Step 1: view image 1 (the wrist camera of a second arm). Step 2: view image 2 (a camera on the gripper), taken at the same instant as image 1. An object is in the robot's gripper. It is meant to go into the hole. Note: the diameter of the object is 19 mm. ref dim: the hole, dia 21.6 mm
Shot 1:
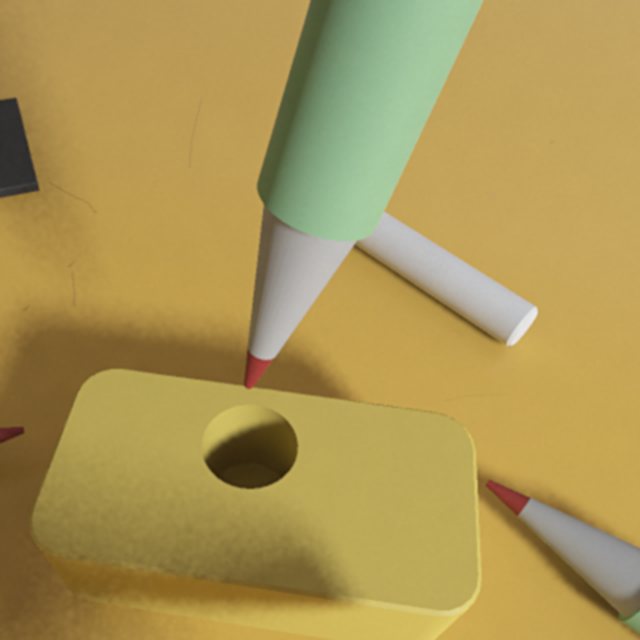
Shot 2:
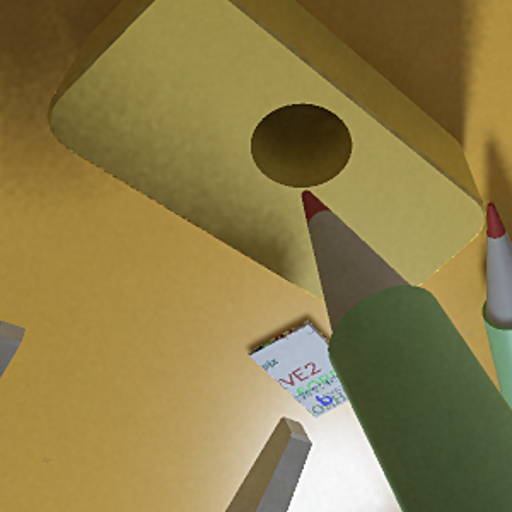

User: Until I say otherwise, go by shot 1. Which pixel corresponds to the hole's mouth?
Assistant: (250, 445)
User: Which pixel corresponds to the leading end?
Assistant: (248, 385)
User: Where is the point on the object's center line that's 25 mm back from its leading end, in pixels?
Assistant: (285, 286)
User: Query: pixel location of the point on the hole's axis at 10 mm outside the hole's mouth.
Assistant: (250, 421)
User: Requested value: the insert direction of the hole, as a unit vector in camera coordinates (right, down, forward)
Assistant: [-0.03, 0.56, 0.83]
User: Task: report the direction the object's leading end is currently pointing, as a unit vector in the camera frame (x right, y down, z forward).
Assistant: [-0.27, 0.64, 0.71]
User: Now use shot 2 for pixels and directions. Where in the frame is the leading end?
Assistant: (305, 193)
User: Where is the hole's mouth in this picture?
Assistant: (302, 147)
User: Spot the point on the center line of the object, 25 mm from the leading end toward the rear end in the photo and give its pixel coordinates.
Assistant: (350, 270)
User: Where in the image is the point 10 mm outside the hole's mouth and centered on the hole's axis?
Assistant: (303, 170)
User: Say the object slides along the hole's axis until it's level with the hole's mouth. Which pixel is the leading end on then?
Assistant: (303, 141)
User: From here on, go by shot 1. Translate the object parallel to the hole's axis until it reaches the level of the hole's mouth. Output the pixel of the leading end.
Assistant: (247, 439)
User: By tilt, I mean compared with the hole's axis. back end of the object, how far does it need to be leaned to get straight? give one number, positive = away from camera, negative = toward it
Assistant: -8.2°
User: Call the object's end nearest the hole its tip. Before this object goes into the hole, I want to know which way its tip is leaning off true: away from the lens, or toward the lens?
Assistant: Toward the lens
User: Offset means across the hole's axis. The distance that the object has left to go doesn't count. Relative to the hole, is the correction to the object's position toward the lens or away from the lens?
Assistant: Toward the lens
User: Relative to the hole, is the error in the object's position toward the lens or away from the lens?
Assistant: Away from the lens
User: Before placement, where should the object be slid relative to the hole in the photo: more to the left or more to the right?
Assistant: It should be slid more to the right.
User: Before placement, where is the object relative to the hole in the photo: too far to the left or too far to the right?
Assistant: It's too far to the left.
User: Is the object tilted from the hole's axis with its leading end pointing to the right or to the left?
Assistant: Left
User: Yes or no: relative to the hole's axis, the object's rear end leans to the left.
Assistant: No
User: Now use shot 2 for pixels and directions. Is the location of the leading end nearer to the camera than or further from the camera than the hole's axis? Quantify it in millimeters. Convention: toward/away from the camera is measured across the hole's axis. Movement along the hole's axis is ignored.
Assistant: Nearer, 1 mm
